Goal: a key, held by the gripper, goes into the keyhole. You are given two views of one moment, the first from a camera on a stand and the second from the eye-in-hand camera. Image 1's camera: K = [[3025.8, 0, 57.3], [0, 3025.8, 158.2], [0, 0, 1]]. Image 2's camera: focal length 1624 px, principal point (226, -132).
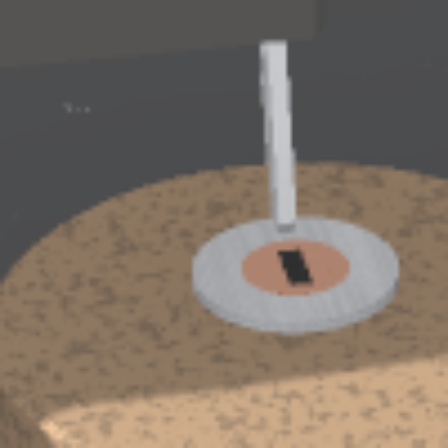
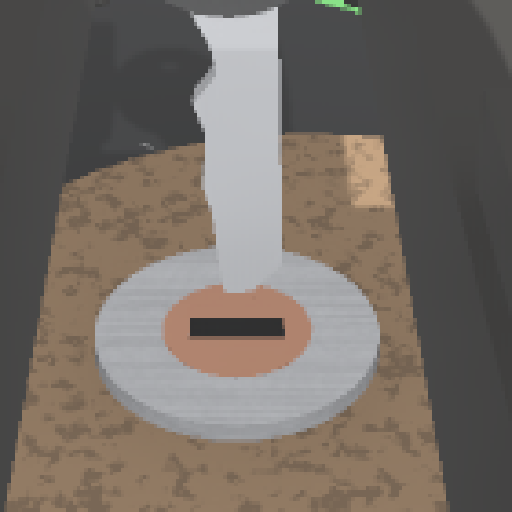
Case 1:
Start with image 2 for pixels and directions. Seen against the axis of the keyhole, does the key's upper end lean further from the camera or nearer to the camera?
Nearer

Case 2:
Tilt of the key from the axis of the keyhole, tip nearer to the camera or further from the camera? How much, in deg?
2 degrees further

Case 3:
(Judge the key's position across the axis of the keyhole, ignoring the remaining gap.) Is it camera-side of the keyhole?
Yes.

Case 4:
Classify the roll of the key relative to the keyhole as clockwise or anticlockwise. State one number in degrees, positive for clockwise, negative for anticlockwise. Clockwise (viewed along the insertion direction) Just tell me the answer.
0

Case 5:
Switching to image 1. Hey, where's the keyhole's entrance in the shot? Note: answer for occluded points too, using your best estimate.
(295, 267)

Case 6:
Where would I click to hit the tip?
(283, 228)

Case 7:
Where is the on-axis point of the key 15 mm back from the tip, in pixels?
(276, 125)

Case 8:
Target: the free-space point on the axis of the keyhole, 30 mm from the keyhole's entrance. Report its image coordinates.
(291, 62)

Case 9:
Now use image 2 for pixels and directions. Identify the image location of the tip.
(238, 283)

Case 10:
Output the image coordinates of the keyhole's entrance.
(236, 328)

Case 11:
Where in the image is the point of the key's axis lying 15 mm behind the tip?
(233, 146)

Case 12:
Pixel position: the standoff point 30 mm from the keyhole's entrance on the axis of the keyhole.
(234, 46)

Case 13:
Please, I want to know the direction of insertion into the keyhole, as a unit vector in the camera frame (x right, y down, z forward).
[0.01, 0.93, 0.36]

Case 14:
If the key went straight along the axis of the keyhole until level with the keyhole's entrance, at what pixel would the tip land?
(238, 338)

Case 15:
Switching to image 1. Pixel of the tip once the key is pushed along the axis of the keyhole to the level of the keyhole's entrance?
(284, 269)
